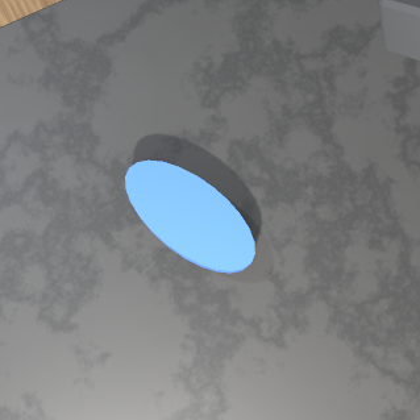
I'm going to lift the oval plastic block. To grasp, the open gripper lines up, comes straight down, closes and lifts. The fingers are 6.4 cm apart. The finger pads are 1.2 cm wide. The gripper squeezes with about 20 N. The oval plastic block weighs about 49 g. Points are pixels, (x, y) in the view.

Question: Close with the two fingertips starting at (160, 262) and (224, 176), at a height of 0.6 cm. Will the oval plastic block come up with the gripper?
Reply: Yes.
